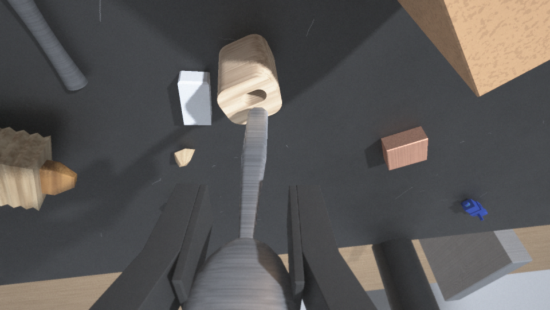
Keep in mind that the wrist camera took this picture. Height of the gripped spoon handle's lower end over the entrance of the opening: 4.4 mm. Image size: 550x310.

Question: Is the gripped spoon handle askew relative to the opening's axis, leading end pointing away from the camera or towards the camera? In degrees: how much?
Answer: 14° away
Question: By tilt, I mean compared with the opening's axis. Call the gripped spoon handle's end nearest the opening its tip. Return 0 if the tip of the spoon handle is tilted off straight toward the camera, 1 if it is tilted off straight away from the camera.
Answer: 1
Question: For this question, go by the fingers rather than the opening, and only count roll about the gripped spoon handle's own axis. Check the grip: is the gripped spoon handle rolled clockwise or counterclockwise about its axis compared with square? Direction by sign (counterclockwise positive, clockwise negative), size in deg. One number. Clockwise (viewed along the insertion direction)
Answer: 0
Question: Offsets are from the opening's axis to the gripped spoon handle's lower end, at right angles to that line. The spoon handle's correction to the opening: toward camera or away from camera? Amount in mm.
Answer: Toward camera, 4.3 mm.
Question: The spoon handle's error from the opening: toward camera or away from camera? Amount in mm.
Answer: Away from camera, 4.3 mm.
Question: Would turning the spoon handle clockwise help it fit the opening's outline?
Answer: No.
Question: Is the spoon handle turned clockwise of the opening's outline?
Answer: Yes.
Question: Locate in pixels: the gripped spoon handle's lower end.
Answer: (258, 109)
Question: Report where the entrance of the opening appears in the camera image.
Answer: (253, 97)
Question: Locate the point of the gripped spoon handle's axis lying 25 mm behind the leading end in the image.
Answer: (255, 136)
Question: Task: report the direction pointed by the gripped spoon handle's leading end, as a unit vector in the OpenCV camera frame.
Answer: [0.00, -0.60, 0.80]
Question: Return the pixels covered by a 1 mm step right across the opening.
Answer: 1.9
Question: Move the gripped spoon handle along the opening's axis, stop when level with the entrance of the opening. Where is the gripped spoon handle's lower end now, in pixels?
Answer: (257, 103)
